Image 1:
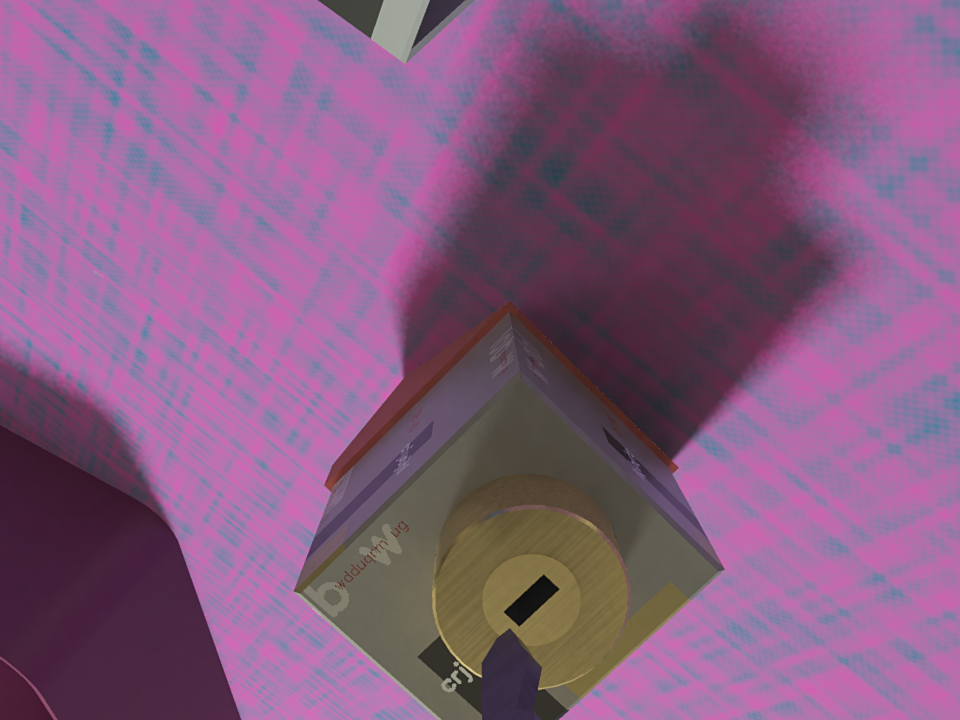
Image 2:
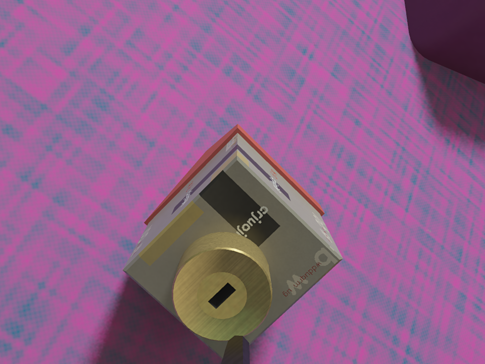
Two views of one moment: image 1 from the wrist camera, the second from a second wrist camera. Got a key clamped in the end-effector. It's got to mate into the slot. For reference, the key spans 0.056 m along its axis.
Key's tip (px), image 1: x=509, y=639
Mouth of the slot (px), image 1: x=531, y=600
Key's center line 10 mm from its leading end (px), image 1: x=512, y=684
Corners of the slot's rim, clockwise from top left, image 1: x=503, y=611, x=543, y=573, x=559, y=589, x=519, y=626
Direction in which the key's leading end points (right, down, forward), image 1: [0.00, -0.22, 0.98]
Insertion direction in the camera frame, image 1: [0.00, -0.22, 0.98]
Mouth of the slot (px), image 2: x=221, y=295
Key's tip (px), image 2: x=234, y=341
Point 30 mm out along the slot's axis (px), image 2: x=217, y=358
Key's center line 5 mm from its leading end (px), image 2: x=234, y=352
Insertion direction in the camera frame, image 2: [0.00, -0.22, 0.98]
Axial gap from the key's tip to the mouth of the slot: 17 mm
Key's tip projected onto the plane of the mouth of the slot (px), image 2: x=235, y=307
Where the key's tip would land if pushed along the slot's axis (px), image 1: x=505, y=576

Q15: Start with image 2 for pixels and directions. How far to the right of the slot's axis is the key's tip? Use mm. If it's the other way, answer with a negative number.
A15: +3

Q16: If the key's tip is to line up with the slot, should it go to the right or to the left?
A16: Left

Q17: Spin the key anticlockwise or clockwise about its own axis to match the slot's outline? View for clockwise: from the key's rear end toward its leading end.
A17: Anticlockwise

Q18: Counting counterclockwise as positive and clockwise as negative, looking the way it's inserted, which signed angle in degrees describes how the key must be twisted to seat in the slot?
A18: 5°

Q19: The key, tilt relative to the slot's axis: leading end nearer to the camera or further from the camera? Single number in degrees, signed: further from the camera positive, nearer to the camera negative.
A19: 0

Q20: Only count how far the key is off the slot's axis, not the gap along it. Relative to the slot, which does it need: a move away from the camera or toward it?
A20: toward

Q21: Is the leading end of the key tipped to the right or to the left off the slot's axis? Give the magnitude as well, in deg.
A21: 0°

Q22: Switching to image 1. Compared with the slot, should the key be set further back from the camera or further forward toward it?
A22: Further back

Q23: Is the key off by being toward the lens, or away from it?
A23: Toward the lens, 3 mm.

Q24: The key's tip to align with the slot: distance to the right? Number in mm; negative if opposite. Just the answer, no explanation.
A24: +3

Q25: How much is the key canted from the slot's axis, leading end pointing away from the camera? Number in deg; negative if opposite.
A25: 0
